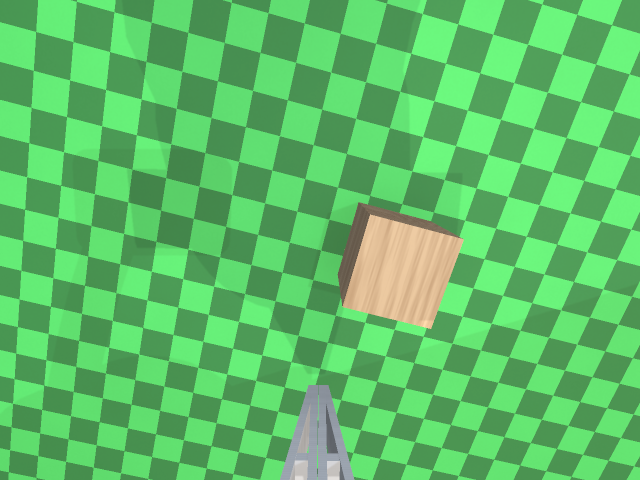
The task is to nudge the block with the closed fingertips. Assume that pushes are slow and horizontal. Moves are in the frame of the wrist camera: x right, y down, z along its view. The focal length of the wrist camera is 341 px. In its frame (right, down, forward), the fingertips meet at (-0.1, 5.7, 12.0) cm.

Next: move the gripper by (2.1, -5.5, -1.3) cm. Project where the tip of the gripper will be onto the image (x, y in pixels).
(383, 244)

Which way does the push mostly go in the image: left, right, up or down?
up

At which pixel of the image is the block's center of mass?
(391, 259)

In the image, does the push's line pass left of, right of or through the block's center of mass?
Left of it

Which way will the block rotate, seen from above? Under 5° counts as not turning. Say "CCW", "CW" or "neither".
CW

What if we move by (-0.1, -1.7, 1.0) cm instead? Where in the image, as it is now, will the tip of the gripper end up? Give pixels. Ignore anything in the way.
(315, 343)
